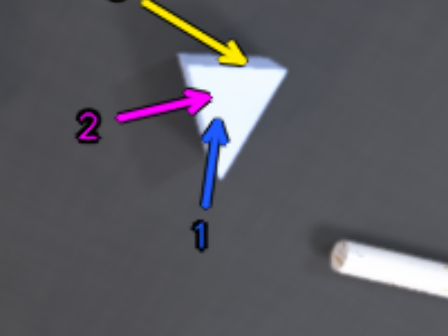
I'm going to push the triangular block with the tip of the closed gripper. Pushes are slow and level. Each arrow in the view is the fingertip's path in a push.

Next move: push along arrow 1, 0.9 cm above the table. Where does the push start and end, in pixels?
From [205, 205] to [217, 122]

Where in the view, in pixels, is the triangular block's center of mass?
[224, 99]

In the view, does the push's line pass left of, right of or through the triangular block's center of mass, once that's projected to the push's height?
Through it

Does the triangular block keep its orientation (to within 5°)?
Yes
